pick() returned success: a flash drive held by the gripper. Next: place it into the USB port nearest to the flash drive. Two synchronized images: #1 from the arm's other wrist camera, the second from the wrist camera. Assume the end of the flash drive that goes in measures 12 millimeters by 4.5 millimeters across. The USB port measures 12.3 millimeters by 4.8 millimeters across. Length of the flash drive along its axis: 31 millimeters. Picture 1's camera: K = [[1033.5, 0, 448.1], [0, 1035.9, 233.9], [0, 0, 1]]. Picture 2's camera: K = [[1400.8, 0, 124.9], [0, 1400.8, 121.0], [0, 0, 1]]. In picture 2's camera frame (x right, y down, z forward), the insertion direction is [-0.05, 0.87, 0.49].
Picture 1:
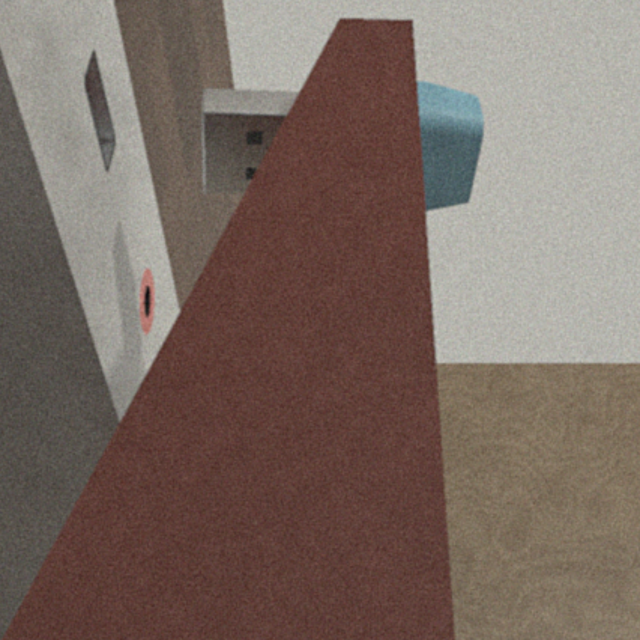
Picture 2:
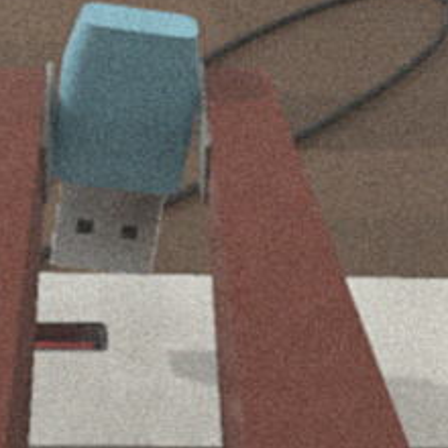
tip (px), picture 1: x=203, y=141
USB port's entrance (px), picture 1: x=100, y=112
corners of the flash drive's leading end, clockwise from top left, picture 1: x=203, y=86, x=204, y=169, x=203, y=194, x=201, y=111
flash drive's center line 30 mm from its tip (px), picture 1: x=462, y=150
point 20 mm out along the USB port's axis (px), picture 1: x=287, y=115
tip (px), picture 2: x=100, y=261
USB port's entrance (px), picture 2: x=53, y=336
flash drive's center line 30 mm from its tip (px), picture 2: x=138, y=29
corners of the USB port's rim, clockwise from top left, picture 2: x=3, y=323, x=103, y=324, x=104, y=349, x=2, y=348
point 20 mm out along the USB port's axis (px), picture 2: x=58, y=198
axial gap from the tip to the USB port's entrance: 10 mm
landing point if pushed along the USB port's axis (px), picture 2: x=96, y=329
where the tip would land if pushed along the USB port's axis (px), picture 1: x=112, y=140
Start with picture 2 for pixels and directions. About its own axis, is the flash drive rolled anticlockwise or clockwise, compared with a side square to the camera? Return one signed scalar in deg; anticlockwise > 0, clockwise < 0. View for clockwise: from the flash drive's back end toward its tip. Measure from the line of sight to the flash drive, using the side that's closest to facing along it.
+4
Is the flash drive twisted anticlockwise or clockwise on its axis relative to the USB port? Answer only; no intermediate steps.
clockwise
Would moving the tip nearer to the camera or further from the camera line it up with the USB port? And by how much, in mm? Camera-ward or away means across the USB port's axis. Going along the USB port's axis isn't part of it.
nearer, 2 mm
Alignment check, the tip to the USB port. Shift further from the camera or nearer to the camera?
nearer
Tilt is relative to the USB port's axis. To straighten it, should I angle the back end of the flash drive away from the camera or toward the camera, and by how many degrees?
Toward the camera, 5 degrees
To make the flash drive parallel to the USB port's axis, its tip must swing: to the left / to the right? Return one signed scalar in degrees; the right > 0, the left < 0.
+5
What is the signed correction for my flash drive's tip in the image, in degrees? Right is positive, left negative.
5°
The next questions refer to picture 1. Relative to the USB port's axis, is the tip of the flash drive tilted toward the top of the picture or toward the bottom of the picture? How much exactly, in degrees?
up, 1°
